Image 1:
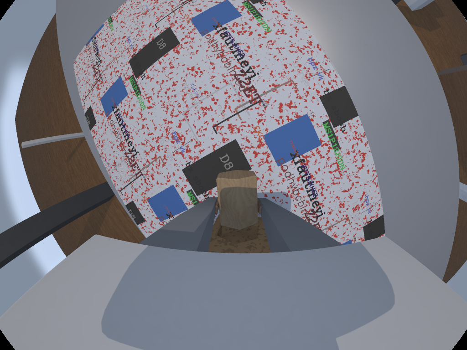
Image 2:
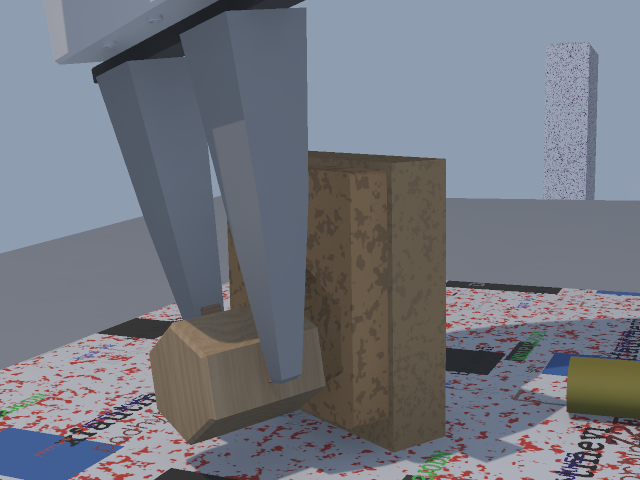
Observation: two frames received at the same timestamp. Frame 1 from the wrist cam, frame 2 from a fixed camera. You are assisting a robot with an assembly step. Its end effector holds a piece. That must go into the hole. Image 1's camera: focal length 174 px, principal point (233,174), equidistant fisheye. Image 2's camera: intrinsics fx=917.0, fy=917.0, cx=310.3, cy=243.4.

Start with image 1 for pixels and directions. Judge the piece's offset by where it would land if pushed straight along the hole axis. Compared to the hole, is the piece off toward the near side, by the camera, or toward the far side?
Toward the far side, 7.2 mm.
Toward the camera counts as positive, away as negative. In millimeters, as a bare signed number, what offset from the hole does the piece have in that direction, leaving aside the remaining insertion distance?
-7.2
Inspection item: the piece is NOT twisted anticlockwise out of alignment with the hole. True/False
False
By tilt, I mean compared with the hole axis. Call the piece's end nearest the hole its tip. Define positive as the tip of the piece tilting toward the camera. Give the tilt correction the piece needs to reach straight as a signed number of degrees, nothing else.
-1.6
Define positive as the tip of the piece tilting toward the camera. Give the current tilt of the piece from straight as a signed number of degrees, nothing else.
1.6
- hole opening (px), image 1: (238,230)
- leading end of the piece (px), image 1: (239,220)
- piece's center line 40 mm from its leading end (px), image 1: (236,179)
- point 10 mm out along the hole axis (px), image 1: (238,220)
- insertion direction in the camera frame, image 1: [-0.01, 0.97, 0.26]
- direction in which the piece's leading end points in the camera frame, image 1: [0.06, 0.97, 0.23]
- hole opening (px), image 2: (307,329)
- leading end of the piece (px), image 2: (292,353)
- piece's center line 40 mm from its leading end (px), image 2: (192,381)
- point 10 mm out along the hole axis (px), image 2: (282,334)
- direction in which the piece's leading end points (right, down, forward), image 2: [0.76, -0.14, 0.63]
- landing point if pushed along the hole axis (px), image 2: (308,350)
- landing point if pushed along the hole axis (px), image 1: (238,226)
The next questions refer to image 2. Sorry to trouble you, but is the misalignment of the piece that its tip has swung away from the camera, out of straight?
Yes
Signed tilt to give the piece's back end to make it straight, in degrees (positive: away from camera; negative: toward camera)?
+4.0°
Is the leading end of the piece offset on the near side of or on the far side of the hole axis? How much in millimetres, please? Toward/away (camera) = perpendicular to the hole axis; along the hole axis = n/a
far side, 2.1 mm
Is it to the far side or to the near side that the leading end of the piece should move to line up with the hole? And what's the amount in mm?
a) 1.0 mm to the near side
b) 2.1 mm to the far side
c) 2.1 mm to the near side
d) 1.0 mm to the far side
c
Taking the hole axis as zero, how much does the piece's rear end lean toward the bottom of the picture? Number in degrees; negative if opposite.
2.4
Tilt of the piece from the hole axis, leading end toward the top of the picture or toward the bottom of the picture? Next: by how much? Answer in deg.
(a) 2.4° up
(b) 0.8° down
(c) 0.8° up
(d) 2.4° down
a
